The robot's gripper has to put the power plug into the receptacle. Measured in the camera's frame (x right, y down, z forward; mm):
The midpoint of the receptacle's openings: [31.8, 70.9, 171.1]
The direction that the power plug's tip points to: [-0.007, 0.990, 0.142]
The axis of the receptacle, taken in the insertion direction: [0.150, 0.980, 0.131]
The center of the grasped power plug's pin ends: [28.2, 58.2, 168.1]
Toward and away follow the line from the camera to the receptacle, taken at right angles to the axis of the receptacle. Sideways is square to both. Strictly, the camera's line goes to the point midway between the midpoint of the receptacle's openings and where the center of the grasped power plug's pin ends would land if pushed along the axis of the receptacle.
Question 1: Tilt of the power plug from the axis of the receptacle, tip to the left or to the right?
left

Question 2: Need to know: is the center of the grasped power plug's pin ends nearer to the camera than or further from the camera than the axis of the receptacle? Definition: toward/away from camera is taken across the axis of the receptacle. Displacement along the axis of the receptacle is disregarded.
nearer

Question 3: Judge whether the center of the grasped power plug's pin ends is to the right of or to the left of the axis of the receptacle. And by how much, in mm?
left, 1 mm
